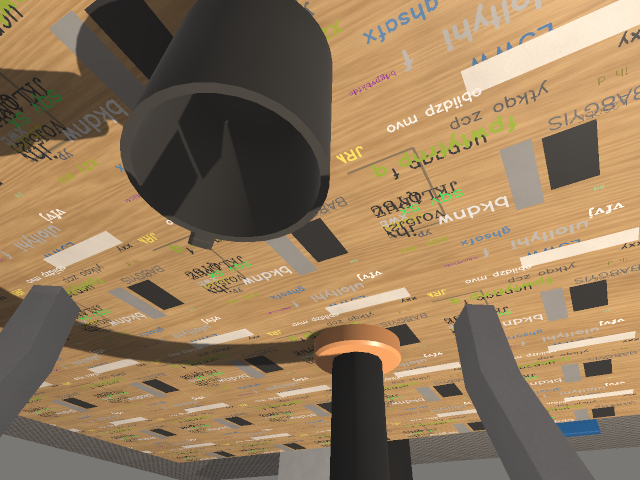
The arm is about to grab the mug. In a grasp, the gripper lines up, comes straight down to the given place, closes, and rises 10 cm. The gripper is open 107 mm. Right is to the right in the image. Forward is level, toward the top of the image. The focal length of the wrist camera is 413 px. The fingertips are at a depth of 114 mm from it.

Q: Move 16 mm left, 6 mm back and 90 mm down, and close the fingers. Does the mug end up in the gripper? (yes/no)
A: yes

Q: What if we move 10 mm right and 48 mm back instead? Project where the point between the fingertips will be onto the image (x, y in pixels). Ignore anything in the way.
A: (305, 375)

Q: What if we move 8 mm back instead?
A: (268, 320)

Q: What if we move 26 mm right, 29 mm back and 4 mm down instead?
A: (353, 341)
